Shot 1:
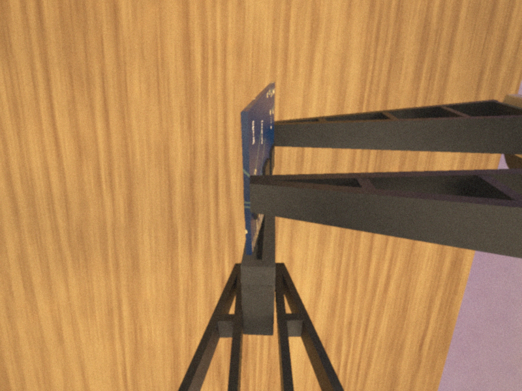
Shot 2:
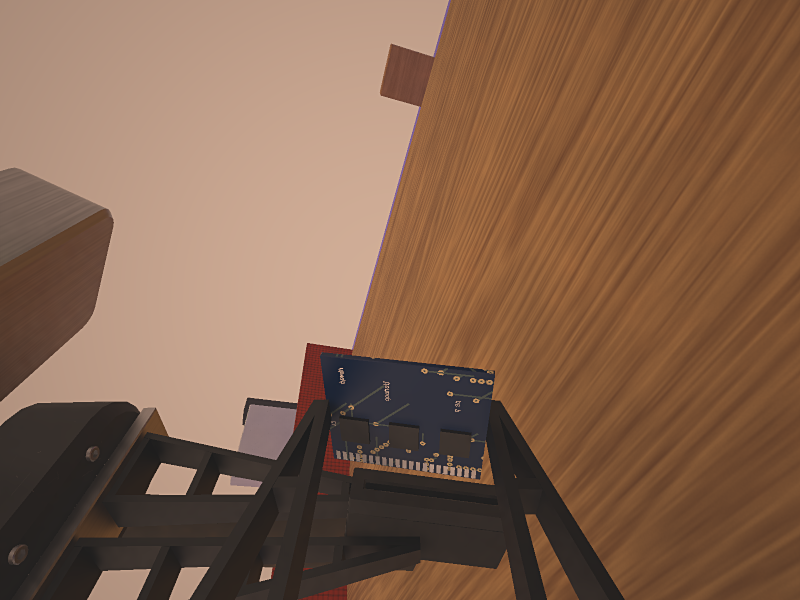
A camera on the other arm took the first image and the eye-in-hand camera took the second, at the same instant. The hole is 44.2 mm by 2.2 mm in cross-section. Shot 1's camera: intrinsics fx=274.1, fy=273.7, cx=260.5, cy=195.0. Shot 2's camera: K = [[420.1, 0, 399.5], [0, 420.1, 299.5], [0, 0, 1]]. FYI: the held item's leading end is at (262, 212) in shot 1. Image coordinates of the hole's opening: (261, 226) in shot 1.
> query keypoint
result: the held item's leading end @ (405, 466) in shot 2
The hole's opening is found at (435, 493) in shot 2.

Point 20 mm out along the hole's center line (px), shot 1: (261, 179)
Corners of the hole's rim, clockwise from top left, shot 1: (261, 204), (265, 204), (262, 258), (255, 258)
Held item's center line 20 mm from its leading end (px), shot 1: (262, 159)
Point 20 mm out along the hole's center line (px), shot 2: (448, 451)
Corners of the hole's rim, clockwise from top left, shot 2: (366, 480), (504, 498), (505, 505), (365, 487)
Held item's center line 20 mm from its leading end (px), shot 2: (405, 419)
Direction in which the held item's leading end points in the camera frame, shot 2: [0.01, 0.85, 0.52]
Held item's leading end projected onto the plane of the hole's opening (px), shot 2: (400, 490)
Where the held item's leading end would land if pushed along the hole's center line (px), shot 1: (261, 241)
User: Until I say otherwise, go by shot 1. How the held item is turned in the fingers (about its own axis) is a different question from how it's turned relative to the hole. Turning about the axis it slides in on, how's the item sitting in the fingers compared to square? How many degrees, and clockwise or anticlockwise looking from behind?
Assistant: 9 degrees clockwise
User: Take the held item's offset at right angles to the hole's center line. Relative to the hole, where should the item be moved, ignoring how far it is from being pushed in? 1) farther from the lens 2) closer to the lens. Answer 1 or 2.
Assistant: 1
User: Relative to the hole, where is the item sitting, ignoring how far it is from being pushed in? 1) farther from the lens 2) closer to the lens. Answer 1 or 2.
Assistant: 2
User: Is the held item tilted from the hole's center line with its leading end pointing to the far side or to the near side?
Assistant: Far side
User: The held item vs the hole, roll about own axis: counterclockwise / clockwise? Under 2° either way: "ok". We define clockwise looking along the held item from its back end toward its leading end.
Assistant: Clockwise
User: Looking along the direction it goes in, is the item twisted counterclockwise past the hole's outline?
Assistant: No.
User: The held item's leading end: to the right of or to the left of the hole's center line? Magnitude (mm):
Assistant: Right, 0.1 mm
